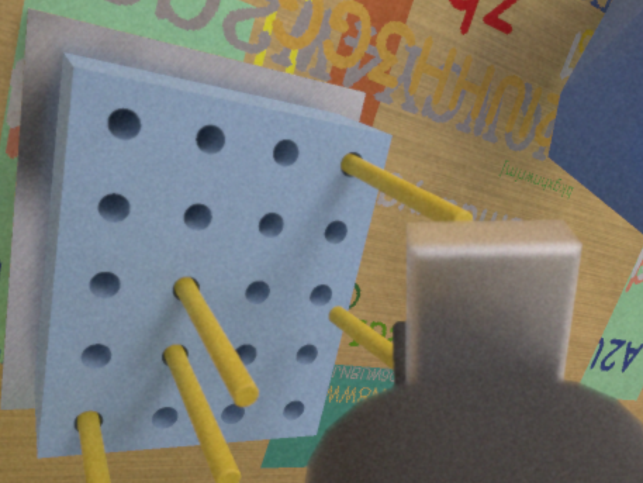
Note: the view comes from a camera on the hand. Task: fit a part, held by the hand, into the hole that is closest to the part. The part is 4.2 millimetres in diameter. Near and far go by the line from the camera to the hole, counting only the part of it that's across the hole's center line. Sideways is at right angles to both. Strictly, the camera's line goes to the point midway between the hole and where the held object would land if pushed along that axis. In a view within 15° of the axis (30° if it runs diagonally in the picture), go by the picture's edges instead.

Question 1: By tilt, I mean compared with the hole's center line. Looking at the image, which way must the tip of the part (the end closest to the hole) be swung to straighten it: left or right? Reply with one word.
right
